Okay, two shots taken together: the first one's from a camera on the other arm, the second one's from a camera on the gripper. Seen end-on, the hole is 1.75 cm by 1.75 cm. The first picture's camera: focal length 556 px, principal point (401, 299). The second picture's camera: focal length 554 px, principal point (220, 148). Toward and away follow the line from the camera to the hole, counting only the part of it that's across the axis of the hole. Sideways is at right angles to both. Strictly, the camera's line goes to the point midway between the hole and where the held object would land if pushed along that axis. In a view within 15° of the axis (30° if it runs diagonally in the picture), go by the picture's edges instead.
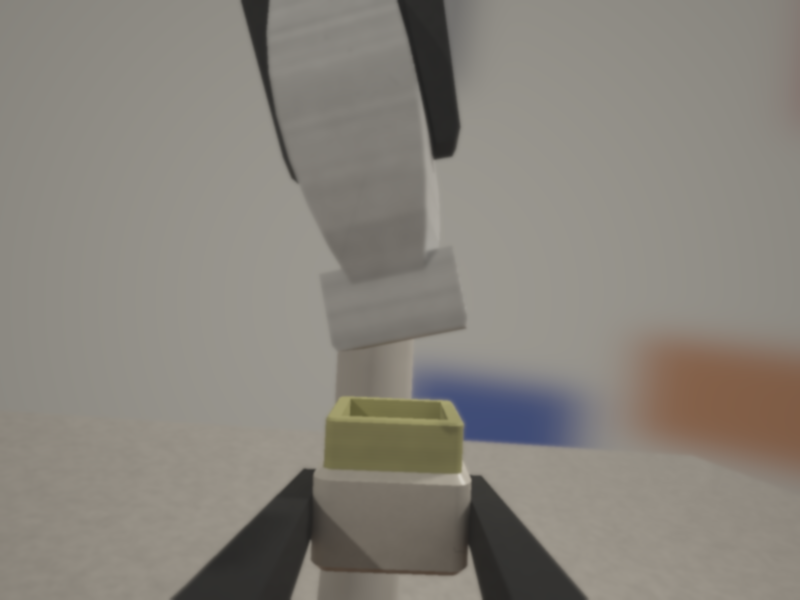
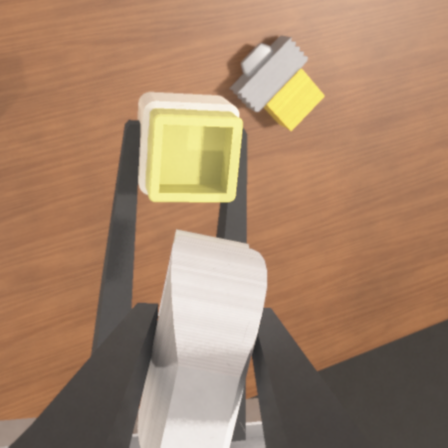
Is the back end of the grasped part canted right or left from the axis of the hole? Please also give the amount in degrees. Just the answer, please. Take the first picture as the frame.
left, 13°

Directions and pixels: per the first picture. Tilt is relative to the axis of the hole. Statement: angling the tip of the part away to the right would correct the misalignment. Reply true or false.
false

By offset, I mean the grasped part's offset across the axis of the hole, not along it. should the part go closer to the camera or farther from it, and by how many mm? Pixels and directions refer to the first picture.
farther from the camera, 23 mm

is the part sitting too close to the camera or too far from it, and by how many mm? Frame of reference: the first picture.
too close to the camera, 23 mm

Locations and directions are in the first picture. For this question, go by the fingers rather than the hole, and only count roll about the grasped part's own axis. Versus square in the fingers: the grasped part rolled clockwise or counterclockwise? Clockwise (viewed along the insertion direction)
clockwise

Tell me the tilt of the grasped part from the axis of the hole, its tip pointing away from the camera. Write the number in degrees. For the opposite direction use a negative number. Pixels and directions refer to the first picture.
-5

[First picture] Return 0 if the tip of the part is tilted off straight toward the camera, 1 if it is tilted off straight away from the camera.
0

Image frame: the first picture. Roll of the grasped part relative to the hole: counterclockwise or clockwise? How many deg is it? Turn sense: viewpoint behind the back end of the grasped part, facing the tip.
clockwise, 7°

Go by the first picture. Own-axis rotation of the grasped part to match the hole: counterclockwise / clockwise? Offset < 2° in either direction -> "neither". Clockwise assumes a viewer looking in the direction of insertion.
counterclockwise

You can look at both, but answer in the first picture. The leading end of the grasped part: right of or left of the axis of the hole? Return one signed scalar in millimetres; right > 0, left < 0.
2

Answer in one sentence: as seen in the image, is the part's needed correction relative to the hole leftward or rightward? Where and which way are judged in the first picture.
Its needed correction is leftward.
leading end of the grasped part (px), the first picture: (408, 338)
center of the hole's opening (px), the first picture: (395, 408)
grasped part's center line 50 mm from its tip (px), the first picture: (342, 3)
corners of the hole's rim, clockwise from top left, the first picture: (350, 398), (440, 401), (448, 420), (341, 415)
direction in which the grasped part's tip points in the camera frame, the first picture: [0.19, 0.98, -0.09]
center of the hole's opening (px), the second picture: (196, 160)
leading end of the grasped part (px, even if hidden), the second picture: (205, 269)
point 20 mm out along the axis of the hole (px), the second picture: (213, 186)
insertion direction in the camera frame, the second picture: [-0.23, -0.27, 0.94]
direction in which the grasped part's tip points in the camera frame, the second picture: [-0.01, -0.18, 0.98]
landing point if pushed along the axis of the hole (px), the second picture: (194, 244)
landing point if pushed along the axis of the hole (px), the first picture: (404, 438)
